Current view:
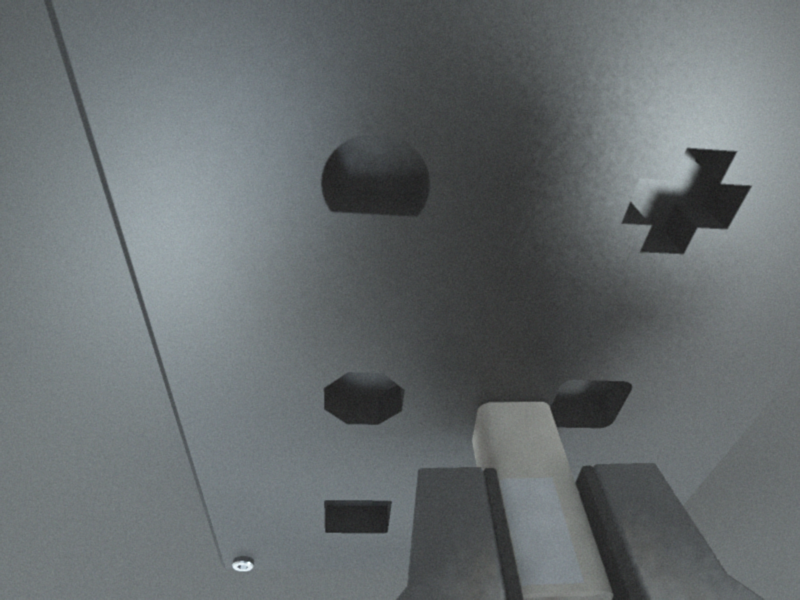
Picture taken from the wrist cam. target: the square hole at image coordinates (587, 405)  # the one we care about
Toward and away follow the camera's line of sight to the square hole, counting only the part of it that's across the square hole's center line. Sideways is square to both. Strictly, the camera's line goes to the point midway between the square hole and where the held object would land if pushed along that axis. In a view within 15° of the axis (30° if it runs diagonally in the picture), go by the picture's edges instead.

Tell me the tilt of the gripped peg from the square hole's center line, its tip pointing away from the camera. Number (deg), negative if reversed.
0
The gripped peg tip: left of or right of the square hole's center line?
left
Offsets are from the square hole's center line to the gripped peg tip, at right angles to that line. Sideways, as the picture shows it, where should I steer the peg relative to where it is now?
Further right
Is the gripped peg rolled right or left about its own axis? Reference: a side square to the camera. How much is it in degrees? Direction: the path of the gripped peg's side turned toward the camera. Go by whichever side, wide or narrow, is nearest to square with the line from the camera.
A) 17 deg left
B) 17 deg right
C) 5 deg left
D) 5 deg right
B
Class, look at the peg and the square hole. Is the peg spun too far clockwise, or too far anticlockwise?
anticlockwise
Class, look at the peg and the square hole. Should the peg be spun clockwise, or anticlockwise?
clockwise
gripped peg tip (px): [509, 423]
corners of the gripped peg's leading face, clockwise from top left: [478, 401], [551, 400], [537, 443], [470, 445]
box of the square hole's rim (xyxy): [542, 379, 636, 428]
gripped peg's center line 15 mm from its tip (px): [533, 518]
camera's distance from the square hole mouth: 8.1 cm
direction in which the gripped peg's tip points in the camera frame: [-0.04, -0.63, 0.78]
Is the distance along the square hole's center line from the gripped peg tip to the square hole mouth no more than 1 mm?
yes
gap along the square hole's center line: 0.0002 m
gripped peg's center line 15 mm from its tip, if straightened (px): [533, 518]
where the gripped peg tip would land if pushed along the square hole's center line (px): [509, 422]
